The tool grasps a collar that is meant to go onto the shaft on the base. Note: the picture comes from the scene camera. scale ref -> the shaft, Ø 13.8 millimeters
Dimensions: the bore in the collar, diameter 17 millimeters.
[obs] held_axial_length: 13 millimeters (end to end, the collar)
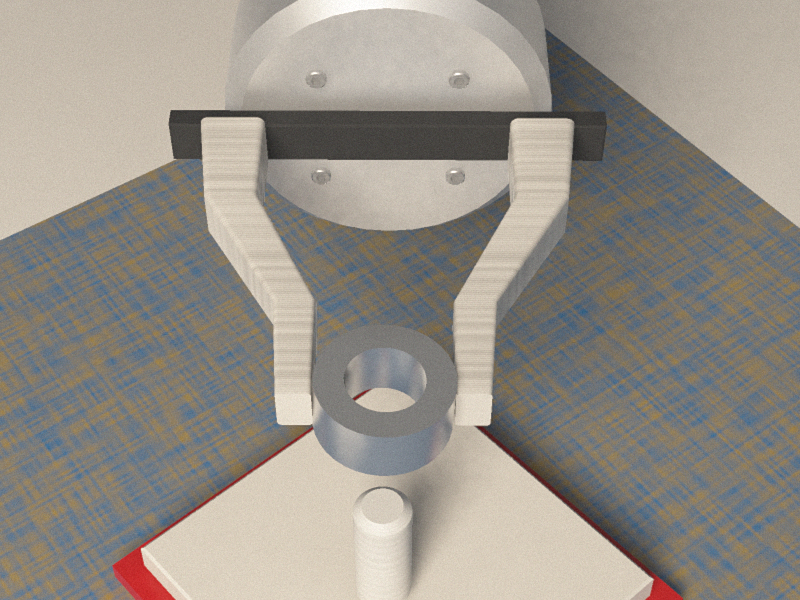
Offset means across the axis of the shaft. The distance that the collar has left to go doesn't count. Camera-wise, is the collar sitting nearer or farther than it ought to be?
nearer
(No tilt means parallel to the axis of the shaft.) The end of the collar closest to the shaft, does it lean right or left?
It leans left.
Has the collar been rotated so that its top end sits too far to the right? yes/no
yes
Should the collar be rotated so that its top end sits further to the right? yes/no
no
